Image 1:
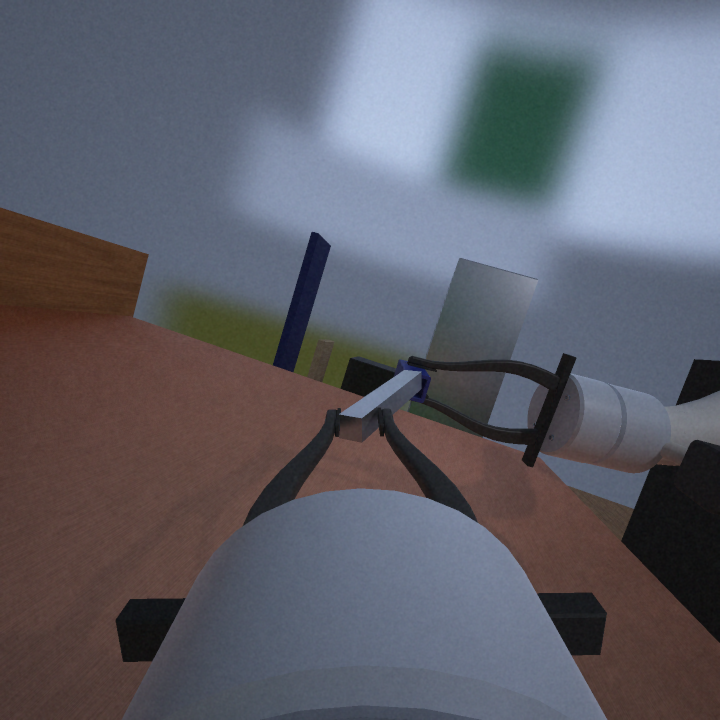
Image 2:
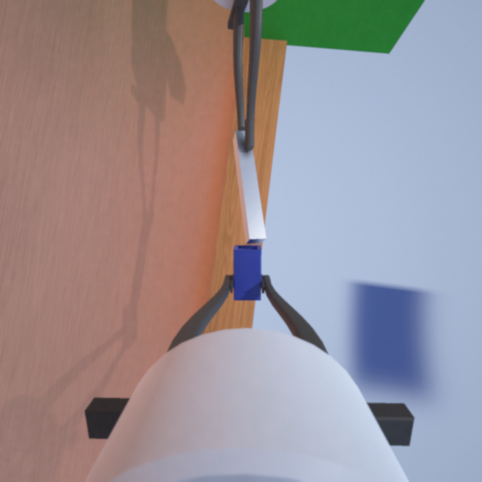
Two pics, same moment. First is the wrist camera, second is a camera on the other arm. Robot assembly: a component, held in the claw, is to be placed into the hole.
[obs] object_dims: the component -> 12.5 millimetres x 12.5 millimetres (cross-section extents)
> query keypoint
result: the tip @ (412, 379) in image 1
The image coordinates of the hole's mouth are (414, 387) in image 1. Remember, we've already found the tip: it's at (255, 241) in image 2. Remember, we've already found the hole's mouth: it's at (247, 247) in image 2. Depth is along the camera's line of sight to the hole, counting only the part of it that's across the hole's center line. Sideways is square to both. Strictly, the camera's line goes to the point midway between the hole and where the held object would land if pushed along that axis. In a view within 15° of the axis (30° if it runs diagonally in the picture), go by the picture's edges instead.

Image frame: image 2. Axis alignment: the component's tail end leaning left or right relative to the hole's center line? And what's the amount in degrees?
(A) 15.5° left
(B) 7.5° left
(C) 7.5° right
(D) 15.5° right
B
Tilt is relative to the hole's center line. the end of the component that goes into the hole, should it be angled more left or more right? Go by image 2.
left
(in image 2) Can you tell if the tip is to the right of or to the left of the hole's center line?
right
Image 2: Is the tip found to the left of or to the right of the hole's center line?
right
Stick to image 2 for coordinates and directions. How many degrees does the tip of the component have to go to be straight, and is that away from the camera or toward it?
25.5°, away from the camera
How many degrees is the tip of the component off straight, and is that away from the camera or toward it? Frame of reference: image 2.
25.5°, toward the camera
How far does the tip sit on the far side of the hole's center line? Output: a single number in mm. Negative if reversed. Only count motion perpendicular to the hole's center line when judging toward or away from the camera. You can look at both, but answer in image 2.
3.4
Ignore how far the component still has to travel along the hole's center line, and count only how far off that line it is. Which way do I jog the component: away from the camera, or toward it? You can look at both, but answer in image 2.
toward
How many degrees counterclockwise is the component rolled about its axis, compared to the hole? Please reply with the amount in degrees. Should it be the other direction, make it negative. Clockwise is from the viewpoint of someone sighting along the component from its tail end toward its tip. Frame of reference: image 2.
15.5
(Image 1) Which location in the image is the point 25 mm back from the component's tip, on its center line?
(400, 389)
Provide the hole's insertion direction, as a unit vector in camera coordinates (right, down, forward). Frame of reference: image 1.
[-0.01, -0.22, 0.98]
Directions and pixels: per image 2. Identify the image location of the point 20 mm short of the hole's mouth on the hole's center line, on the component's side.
(247, 220)
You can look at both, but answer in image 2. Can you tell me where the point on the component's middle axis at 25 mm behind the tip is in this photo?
(251, 210)
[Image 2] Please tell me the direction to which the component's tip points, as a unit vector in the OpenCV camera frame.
[0.11, 0.95, -0.29]
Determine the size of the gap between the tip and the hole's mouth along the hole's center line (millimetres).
3.9 mm
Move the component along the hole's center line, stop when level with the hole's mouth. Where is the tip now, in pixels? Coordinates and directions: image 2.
(255, 246)
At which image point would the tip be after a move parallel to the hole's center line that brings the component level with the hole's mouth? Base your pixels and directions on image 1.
(412, 377)
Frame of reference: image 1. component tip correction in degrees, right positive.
-23.6
